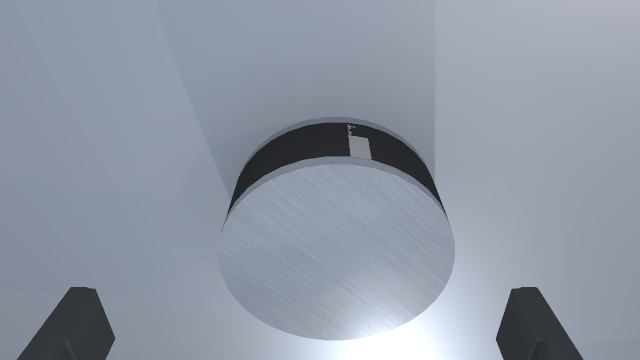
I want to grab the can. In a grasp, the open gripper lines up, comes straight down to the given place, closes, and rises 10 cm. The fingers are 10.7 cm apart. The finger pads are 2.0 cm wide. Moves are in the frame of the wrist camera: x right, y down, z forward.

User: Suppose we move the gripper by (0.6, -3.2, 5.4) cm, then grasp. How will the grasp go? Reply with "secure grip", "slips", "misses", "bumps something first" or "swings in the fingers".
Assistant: secure grip

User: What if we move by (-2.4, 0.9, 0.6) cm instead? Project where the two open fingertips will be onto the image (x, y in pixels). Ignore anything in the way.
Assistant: (33, 338) and (408, 338)

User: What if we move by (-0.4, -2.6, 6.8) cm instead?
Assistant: (174, 203) and (426, 202)

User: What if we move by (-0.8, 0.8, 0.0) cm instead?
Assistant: (77, 341) and (472, 342)
